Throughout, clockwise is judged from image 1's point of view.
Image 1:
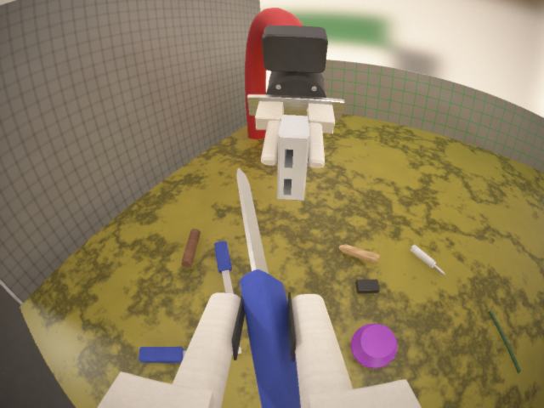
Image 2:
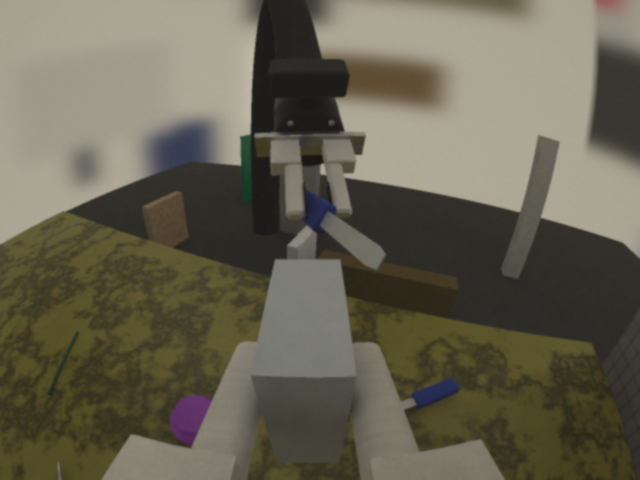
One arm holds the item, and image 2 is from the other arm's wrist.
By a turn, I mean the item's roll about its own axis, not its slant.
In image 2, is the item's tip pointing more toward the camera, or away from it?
Toward

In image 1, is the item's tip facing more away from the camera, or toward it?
Away

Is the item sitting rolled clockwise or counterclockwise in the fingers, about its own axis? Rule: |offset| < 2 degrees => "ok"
Counterclockwise
